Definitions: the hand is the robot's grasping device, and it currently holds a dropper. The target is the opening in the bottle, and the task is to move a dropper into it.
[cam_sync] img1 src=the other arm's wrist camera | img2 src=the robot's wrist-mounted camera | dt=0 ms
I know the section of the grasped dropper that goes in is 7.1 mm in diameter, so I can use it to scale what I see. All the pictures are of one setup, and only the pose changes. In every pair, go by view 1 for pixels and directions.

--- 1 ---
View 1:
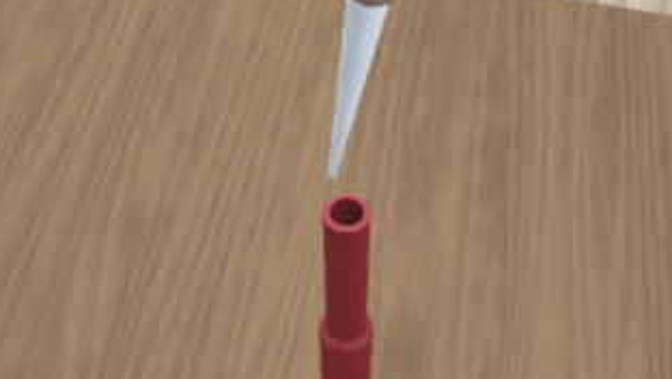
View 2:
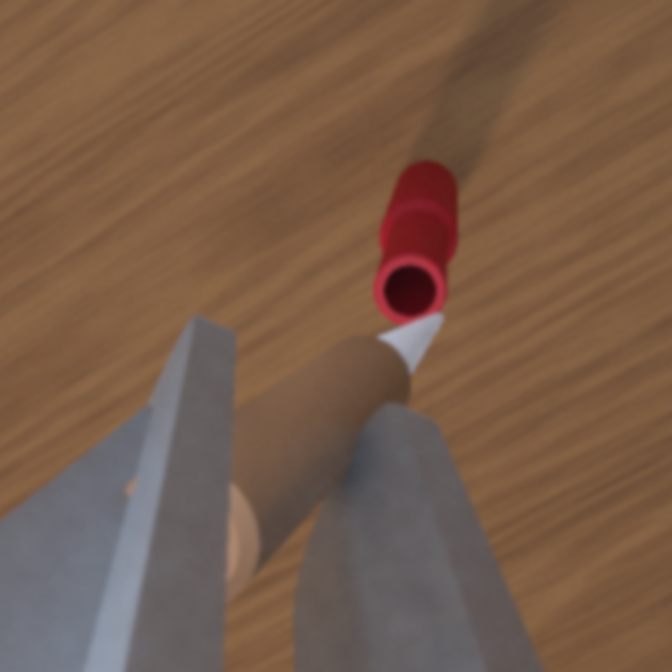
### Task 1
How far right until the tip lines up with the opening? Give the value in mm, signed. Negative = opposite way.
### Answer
3.1

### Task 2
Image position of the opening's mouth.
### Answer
[346, 212]

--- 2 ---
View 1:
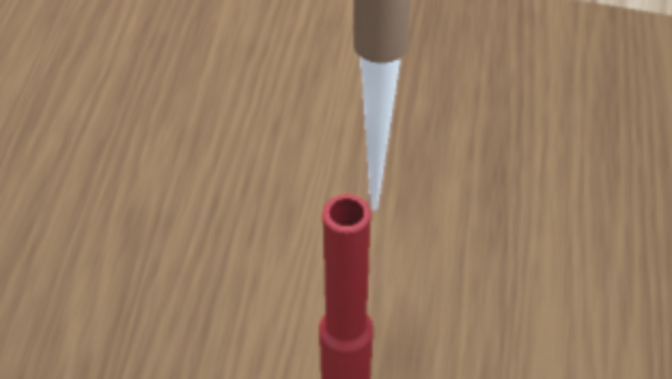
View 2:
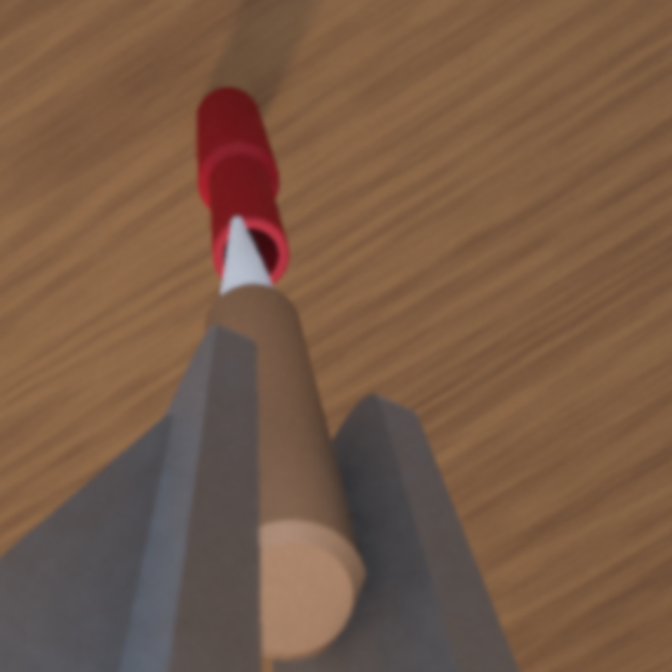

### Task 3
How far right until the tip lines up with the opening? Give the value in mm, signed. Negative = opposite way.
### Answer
-5.8

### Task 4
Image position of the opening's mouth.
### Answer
[346, 212]

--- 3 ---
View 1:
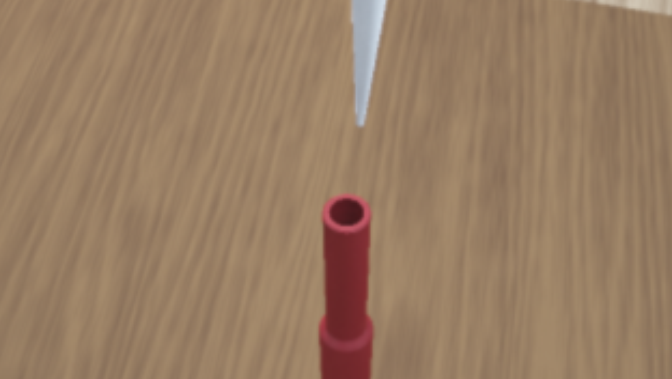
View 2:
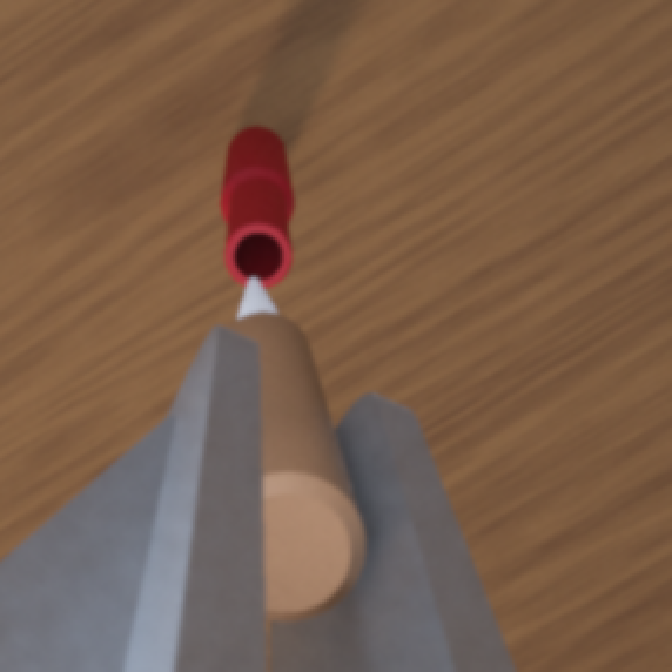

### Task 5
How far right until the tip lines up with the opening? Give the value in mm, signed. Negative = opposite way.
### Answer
-2.4

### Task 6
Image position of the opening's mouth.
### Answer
[346, 212]

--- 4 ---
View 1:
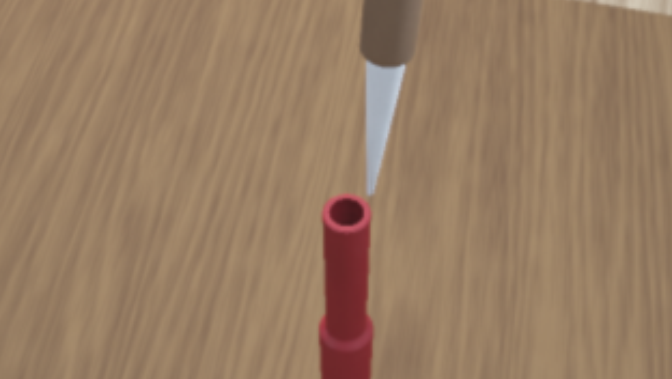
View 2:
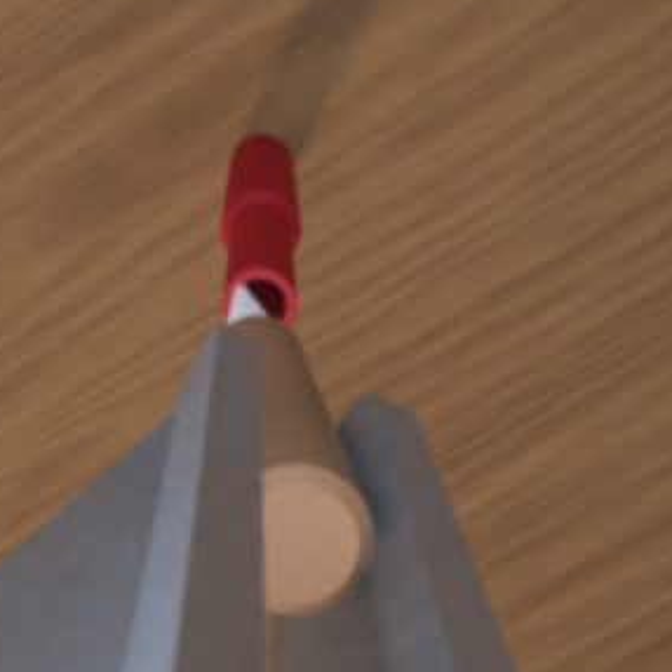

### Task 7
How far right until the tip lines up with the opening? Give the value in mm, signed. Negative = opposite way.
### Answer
-4.8

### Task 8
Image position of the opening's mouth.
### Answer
[346, 212]
